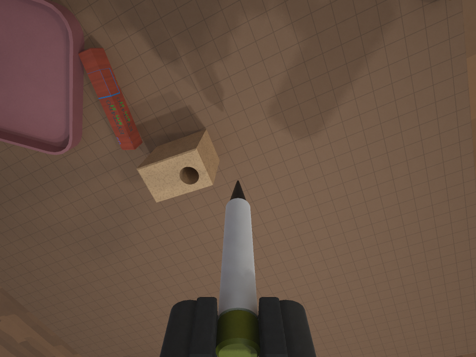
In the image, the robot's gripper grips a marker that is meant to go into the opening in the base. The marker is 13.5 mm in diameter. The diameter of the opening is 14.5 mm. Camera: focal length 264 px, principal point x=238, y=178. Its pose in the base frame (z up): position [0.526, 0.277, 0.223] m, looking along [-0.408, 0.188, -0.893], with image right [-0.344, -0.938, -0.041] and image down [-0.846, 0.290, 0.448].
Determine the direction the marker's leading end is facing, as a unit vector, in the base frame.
[0.04, 0.03, -1.00]

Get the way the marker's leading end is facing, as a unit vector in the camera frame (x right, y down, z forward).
[0.00, -0.48, 0.88]

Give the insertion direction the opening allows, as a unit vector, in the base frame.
[0.00, 0.00, -1.00]

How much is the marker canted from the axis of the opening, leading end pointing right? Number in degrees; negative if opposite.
-3

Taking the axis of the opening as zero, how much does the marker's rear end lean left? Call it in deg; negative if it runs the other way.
-3

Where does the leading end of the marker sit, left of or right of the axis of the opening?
Right

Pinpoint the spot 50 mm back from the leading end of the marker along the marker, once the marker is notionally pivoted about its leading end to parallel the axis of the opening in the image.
x=233, y=229

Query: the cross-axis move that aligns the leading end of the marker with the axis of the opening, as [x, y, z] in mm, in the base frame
[5.8, 37.2, 0.0]

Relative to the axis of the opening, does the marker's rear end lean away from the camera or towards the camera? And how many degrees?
Away, 1°

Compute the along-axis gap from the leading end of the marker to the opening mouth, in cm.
2.17 cm

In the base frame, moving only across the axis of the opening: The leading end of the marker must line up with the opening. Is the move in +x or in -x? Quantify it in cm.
+x, 0.58 cm

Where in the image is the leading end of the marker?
x=237, y=181

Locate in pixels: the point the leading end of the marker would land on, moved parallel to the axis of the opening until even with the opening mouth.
x=239, y=167

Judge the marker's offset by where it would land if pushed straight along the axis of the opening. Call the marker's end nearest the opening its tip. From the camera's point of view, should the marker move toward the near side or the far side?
Toward the far side.

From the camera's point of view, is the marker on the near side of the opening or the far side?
The near side.

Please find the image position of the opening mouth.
x=189, y=175

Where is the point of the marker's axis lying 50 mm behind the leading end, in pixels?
x=237, y=231
